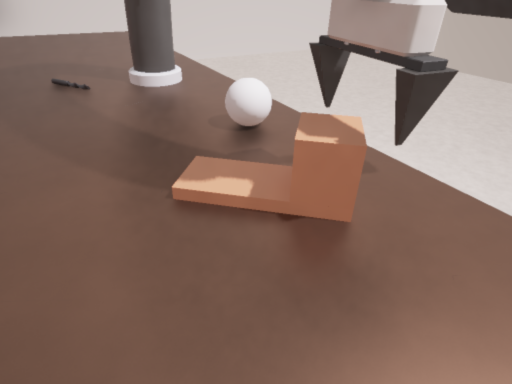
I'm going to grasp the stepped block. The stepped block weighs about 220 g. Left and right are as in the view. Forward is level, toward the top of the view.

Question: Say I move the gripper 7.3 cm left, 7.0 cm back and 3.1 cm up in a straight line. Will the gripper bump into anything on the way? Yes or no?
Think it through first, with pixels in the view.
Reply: Path of the gripper's tip: (358, 123) to (271, 114)
Height above the table: 6.0 cm to 9.1 cm
Nothing is in the way.
Answer: No
